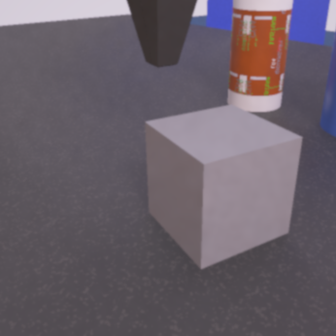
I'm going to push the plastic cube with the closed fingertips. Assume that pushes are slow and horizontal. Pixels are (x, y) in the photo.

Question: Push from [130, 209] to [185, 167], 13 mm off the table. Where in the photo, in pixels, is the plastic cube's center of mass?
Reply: [218, 178]

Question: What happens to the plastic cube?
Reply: It slides, and turns clockwise by about 45° (seen from above).
